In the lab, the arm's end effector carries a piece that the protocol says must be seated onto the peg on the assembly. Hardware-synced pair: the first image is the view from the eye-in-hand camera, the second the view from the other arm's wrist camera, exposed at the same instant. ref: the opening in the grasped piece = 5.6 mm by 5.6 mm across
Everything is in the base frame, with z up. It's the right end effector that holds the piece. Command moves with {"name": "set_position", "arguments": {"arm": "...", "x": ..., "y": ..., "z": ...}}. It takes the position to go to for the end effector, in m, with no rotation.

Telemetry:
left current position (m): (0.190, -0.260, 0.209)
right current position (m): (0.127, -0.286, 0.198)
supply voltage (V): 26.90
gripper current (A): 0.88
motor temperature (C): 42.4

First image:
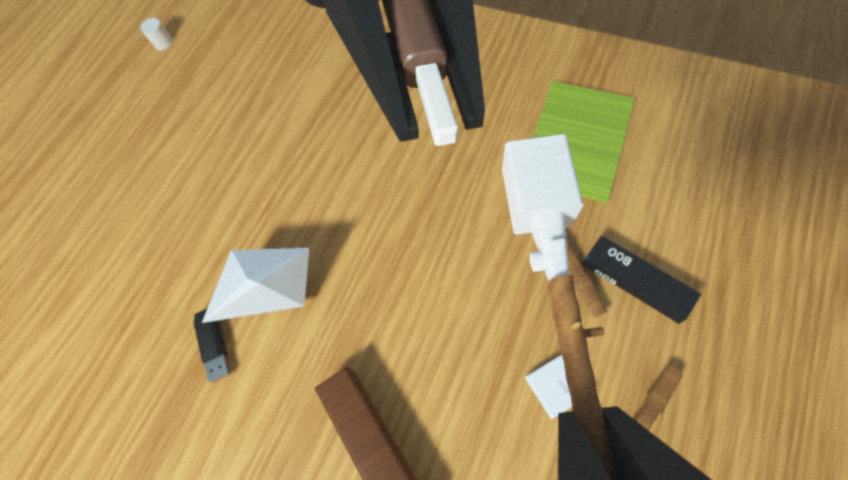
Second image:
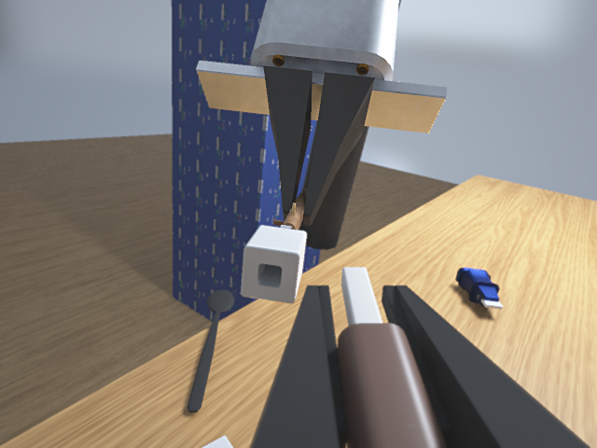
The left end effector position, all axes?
(0.190, -0.260, 0.209)
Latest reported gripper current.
0.88 A
